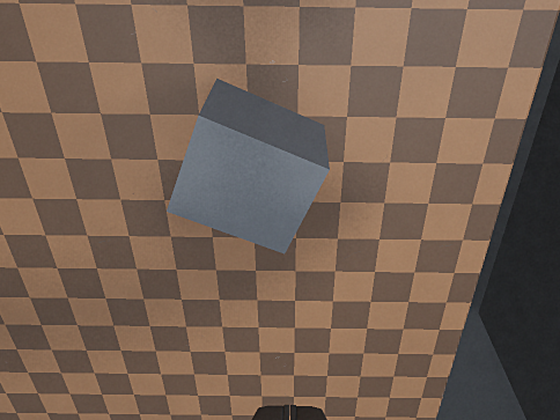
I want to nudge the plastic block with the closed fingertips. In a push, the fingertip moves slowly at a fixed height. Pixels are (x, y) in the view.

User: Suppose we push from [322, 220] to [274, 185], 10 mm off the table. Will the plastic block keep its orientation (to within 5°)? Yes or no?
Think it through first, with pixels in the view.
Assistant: In the view, it goes mostly left.
The center of mass is at [250, 165]. Projected to the push's height, it's at [253, 151].
The push's line passes below the center of mass.
Pushing left, below the center of mass, turns it clockwise.
Answer: No
